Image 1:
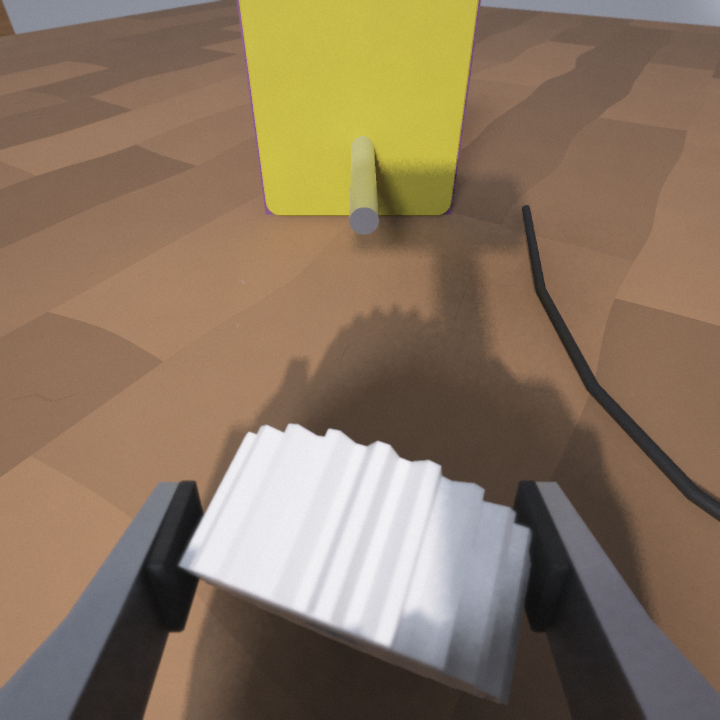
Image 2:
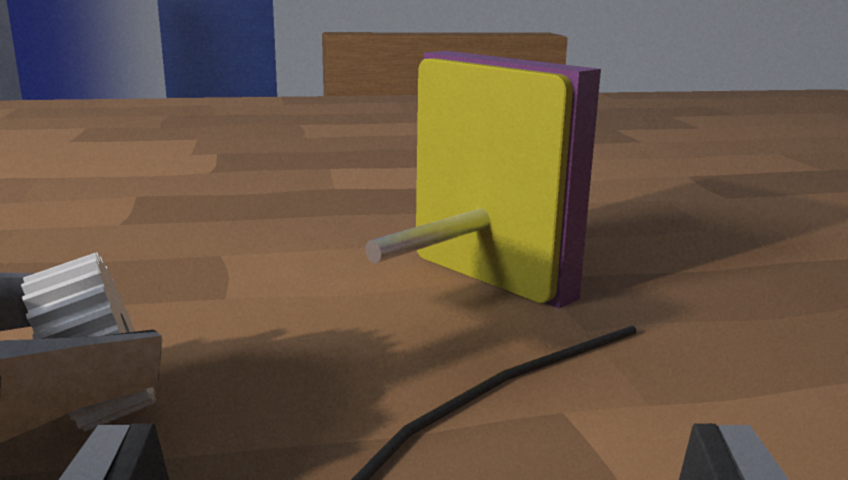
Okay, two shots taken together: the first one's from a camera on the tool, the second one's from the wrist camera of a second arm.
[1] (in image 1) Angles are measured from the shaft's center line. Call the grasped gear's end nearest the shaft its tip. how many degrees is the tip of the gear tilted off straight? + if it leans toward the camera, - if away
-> +14.3°
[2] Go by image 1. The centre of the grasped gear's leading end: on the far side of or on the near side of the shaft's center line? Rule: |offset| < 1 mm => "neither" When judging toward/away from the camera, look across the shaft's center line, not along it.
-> neither
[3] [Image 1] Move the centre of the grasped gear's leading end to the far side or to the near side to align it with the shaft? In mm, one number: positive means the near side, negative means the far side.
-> 0
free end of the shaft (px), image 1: (364, 221)
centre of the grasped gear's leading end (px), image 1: (378, 501)
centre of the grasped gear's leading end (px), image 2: (126, 327)
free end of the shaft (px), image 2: (373, 251)
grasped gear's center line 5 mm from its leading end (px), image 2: (109, 334)
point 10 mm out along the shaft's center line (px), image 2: (352, 257)
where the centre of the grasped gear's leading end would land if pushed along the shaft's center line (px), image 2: (375, 251)
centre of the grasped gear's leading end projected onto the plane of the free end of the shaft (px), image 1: (368, 220)
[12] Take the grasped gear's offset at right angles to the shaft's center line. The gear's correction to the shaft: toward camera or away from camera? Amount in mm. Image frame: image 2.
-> Away from camera, 1 mm.
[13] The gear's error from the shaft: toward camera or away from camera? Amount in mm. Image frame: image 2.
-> Toward camera, 1 mm.
